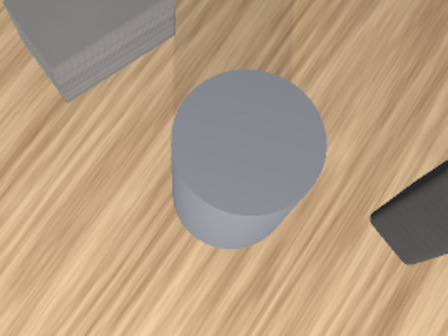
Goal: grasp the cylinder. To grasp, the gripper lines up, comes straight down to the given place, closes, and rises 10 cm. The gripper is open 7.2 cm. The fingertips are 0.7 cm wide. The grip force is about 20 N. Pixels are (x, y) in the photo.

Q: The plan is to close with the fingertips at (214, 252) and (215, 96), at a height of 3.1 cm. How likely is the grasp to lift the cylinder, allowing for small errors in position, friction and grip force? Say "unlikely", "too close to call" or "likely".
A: likely
